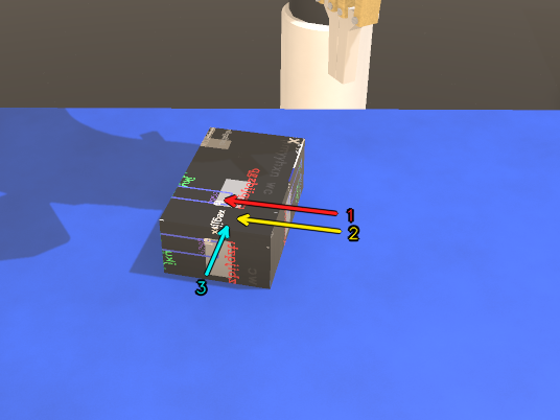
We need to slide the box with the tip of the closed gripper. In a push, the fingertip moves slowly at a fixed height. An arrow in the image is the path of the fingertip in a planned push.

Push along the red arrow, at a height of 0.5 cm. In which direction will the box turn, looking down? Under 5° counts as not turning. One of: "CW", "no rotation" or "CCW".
CCW
